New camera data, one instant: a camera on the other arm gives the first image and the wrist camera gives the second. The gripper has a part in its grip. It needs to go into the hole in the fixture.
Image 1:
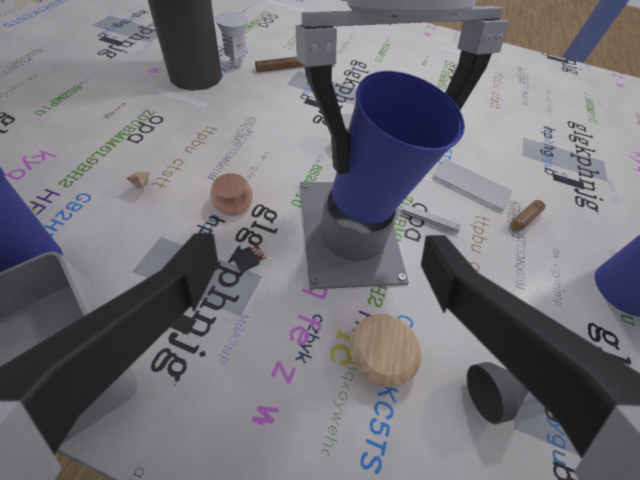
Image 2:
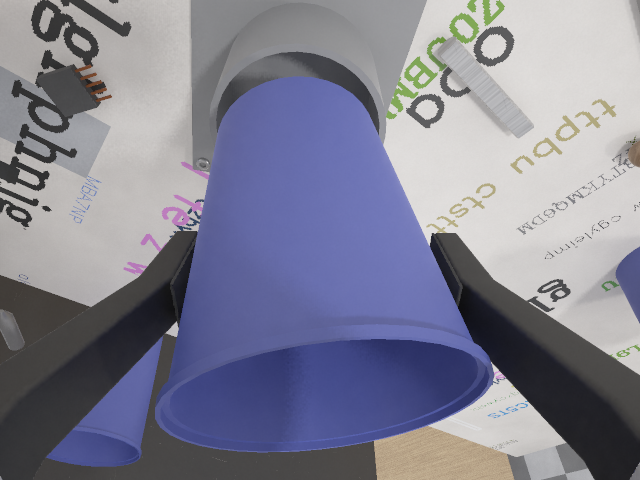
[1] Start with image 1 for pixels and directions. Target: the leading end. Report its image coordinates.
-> (363,196)

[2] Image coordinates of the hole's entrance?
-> (361,204)

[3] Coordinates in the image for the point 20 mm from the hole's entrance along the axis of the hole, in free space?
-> (366,188)

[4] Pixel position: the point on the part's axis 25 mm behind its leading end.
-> (374,175)

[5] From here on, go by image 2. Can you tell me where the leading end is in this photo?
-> (296,149)

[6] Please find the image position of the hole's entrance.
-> (298,134)

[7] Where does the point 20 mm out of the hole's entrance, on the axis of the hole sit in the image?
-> (295,166)

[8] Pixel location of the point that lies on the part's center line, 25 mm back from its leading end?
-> (303,200)

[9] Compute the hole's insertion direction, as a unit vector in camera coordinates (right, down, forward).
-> [0.00, -0.72, 0.70]

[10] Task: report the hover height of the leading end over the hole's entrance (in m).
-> 0.010

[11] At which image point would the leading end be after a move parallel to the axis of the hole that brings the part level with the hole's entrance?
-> (298,133)

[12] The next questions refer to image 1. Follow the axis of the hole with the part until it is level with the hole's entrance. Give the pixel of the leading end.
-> (361,204)

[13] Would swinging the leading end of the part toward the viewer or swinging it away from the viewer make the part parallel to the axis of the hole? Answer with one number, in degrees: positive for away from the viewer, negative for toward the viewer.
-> -1

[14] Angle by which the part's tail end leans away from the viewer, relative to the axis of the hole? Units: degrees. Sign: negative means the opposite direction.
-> -1

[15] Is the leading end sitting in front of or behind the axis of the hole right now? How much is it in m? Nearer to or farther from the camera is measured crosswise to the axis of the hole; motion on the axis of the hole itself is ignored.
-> 0.000 m

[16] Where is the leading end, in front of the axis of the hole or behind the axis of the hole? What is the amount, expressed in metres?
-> 0.000 m

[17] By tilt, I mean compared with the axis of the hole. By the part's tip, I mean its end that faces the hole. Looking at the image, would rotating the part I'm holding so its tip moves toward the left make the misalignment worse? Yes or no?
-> Yes

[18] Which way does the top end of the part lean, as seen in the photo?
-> Right
